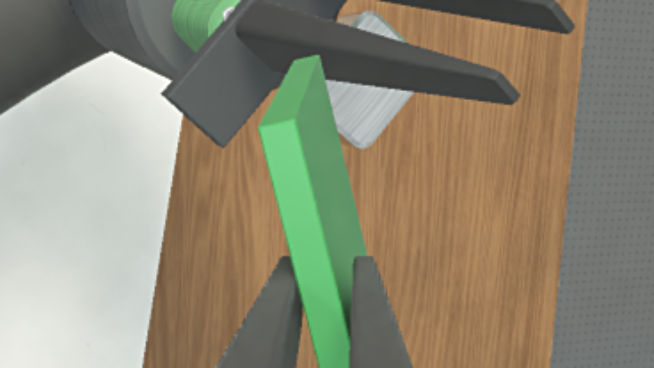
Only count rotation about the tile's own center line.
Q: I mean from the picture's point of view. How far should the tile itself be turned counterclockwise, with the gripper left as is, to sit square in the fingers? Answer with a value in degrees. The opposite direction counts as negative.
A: -13.1
